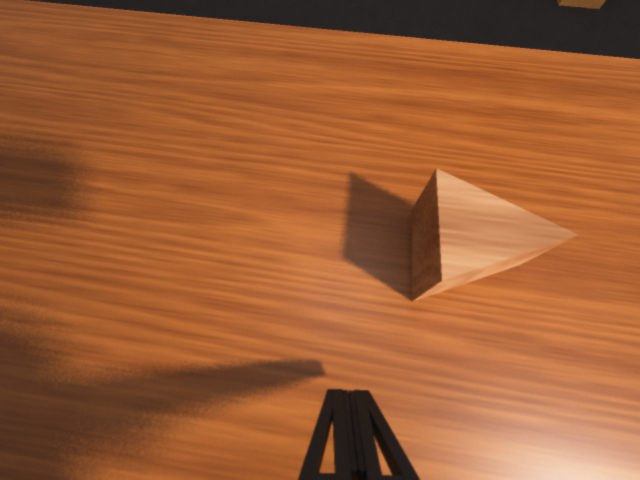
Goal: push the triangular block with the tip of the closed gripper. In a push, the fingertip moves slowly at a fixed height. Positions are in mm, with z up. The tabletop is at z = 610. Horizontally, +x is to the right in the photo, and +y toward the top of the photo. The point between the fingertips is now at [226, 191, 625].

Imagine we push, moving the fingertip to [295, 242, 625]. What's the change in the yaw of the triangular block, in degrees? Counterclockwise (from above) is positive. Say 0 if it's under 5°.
11

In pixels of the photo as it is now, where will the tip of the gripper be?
[517, 249]

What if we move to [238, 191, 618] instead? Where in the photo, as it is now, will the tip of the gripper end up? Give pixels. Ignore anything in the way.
[381, 393]
